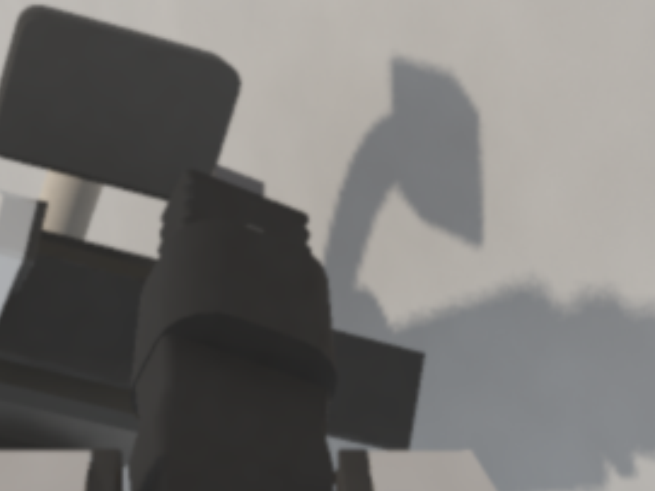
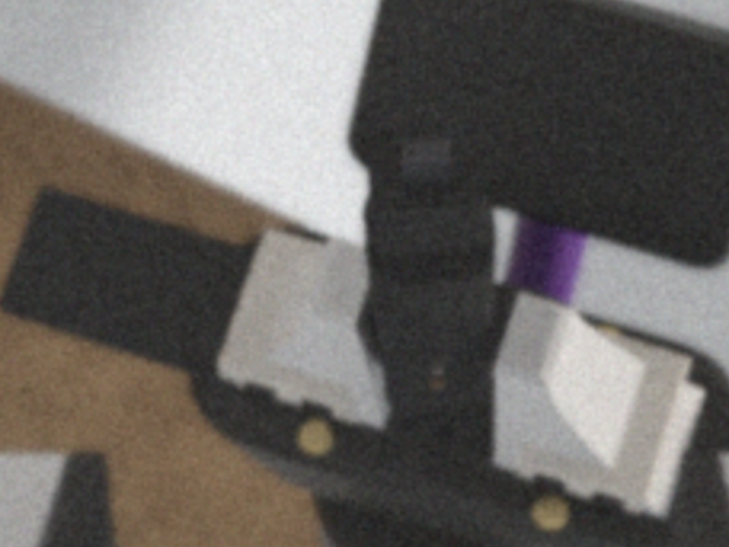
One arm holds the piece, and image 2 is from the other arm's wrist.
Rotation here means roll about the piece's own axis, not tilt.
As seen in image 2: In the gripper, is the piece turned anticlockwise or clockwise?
Anticlockwise
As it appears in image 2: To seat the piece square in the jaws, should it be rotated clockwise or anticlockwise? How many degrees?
24° clockwise
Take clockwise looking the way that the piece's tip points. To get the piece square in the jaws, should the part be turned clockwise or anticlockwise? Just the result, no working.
Anticlockwise
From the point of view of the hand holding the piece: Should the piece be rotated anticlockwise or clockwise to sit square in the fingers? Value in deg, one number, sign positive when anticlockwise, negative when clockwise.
24
